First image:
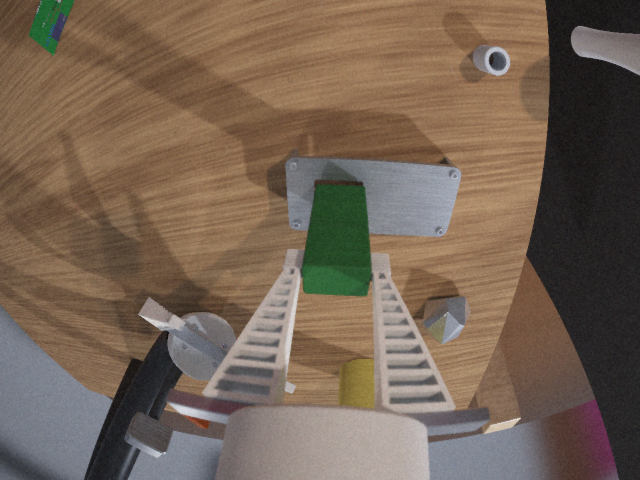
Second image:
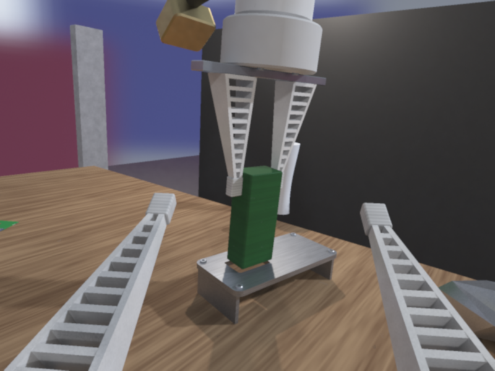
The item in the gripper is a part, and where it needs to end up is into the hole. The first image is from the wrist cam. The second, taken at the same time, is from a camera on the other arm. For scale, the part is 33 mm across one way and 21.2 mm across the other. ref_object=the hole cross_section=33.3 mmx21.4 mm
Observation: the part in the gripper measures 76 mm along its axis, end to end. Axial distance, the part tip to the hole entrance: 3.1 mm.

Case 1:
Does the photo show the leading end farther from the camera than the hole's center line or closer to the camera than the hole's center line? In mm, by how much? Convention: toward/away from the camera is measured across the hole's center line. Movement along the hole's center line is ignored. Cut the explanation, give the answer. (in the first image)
Farther, 1.1 mm

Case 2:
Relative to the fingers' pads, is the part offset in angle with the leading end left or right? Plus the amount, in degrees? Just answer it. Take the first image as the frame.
0 deg

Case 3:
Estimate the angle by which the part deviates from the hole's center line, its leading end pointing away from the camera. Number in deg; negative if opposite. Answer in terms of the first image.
-3

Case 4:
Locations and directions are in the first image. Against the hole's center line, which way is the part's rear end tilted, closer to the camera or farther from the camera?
Farther

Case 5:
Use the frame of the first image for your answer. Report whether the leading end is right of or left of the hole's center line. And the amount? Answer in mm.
Right, 1.3 mm

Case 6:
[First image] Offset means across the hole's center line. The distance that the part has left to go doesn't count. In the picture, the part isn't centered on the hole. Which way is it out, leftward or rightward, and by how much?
Rightward, 1.3 mm

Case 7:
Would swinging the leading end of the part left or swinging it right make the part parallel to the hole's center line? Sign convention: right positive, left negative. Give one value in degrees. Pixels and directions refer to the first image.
0
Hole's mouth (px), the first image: (338, 194)
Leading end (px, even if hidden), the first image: (340, 198)
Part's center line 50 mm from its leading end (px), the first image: (337, 246)
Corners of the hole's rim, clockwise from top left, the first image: (313, 179), (363, 181), (361, 208), (314, 206)
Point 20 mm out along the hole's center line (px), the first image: (337, 209)
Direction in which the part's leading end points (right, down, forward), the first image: [0.08, -0.65, 0.76]
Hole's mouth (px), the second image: (247, 262)
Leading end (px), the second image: (249, 259)
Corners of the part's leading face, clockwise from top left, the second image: (227, 258), (256, 249), (271, 259), (242, 269)
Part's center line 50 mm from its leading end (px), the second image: (255, 202)
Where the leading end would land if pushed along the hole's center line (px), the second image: (249, 262)
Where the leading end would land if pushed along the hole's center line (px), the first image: (340, 195)

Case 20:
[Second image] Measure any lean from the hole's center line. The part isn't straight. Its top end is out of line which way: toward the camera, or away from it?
toward
